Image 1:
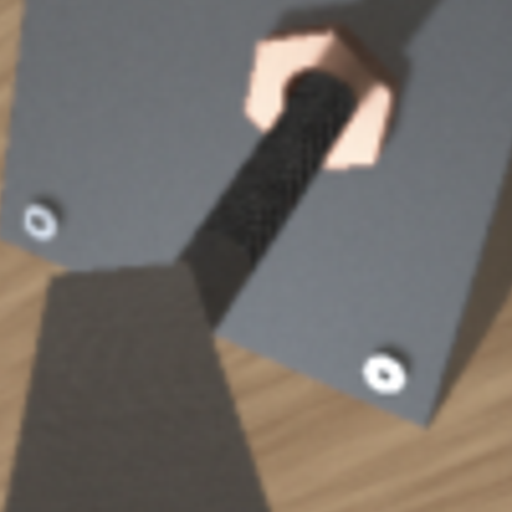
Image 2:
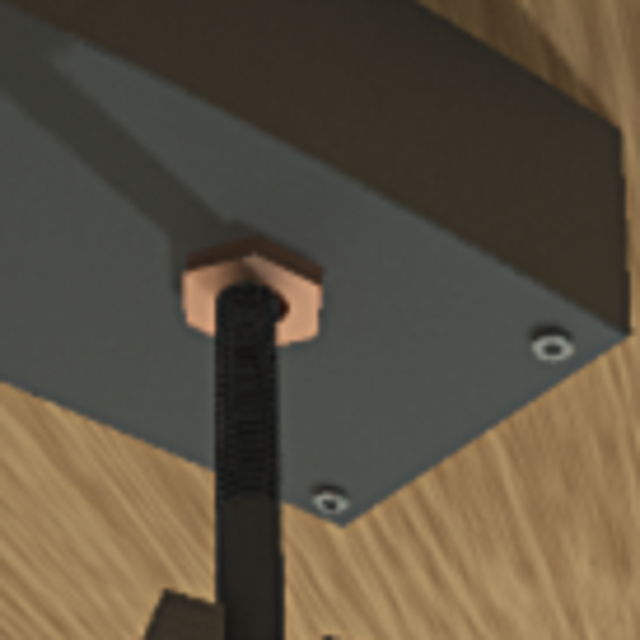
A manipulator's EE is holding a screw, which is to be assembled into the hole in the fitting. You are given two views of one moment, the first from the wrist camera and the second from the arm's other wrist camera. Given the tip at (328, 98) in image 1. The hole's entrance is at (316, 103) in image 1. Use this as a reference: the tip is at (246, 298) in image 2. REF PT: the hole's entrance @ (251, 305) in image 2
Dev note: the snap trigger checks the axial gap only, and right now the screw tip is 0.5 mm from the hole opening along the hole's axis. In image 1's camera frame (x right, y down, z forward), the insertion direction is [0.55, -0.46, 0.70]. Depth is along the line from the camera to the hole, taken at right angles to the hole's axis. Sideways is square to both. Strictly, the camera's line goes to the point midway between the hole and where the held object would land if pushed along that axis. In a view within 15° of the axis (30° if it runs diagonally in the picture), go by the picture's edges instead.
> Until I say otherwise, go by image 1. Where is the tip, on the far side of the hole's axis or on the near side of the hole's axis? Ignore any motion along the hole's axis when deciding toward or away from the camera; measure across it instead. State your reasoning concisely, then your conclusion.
Image 1: tip at (328, 98), hole at (316, 103)
Image 2: tip at (246, 298), hole at (251, 305)
Let g be the gap along the axis, d the offset away from image 1's camera, and s the offset to the right in image 1
s ≈ 0.5 mm
In image 1 it looks -1.0 mm out along the axis: 0.59 g + 0.81 d = -1.0
In image 2 it looks -0.6 mm across the axis (right is positive): 0.64 d + 0.77 s = -0.6
Solving: g = 0.4 mm, d = -1.5 mm
Final answer: Near side

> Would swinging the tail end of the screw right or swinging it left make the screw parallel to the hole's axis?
Left

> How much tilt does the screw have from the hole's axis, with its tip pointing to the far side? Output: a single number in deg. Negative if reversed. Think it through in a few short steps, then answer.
If it were straight, the screw would be seen about 36° from end-on
It's seen about 42° from end-on
Its tail end leans 42 - 36 = 6° to the far side, so its tip points to the near side
Final answer: -6
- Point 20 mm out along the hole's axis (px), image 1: (221, 213)
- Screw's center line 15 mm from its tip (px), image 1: (260, 199)
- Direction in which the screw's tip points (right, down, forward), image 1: [0.52, -0.58, 0.63]
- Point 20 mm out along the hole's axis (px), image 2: (225, 481)
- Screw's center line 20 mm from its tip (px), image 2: (248, 482)
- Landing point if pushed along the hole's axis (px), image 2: (246, 294)
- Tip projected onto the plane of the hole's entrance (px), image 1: (330, 96)

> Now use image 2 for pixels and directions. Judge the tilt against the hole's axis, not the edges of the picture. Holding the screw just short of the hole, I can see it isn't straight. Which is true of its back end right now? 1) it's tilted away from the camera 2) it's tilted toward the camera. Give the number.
1

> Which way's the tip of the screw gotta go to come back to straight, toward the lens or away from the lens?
Away
